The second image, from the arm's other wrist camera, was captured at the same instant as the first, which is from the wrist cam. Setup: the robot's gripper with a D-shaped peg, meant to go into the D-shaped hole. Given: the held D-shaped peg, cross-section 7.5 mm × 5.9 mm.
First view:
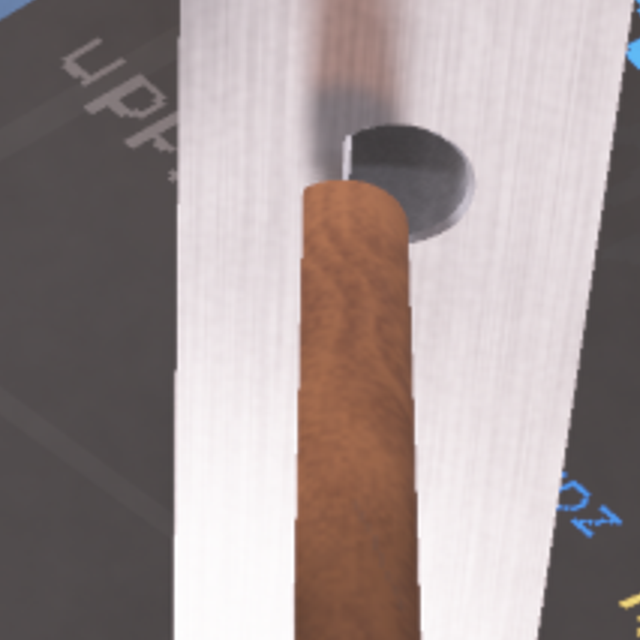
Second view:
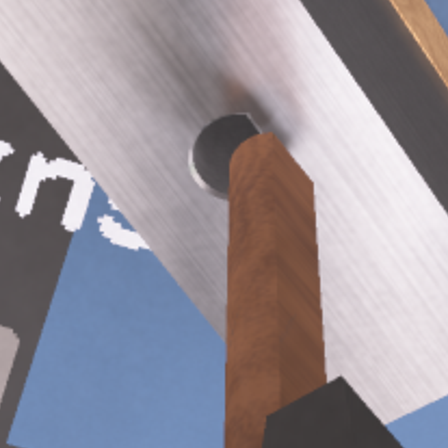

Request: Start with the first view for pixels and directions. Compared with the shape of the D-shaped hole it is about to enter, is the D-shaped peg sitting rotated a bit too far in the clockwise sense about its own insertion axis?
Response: No
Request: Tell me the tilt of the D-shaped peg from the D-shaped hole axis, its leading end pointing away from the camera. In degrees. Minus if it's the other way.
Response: -0.7
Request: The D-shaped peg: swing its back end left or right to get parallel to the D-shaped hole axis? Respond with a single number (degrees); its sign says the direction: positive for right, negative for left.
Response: -0.3
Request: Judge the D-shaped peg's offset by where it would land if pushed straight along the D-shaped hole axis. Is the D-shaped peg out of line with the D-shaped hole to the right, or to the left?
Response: left
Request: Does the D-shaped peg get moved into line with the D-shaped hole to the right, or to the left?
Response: right
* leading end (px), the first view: (341, 229)
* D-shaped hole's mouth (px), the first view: (394, 185)
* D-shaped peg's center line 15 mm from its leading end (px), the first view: (341, 436)
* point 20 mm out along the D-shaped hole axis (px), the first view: (400, 454)
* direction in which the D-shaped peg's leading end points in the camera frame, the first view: [0.00, -0.57, 0.82]
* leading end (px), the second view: (272, 169)
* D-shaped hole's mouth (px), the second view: (240, 158)
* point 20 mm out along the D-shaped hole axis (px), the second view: (242, 299)
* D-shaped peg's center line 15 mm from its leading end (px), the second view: (275, 275)
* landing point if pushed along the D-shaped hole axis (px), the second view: (271, 144)
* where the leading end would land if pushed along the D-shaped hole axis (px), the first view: (342, 180)
